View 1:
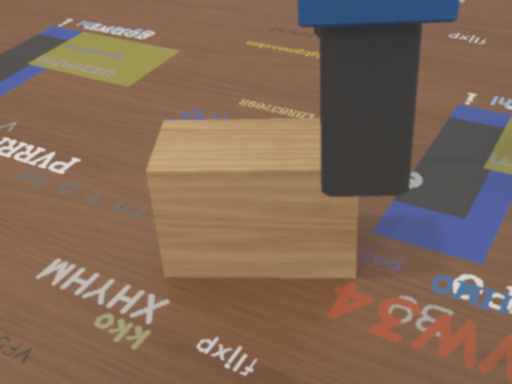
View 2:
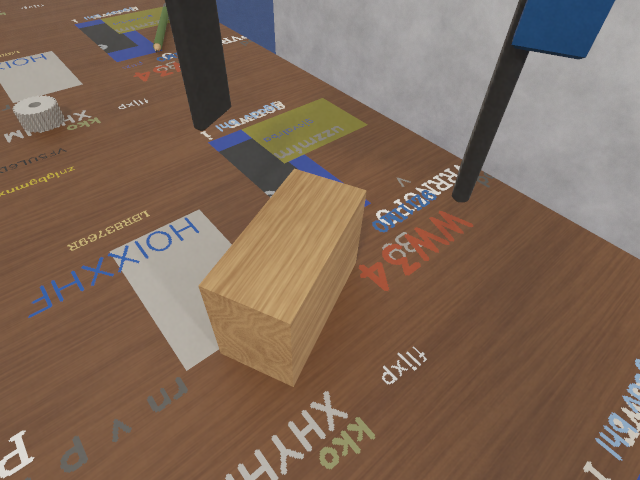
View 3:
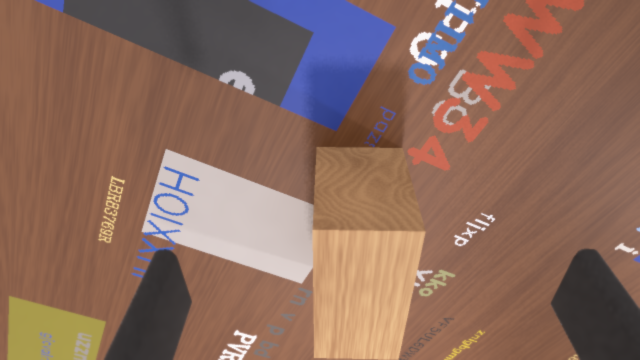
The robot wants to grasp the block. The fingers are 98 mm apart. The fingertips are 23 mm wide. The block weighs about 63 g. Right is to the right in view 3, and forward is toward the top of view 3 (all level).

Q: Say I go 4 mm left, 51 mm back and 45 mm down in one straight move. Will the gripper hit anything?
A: No
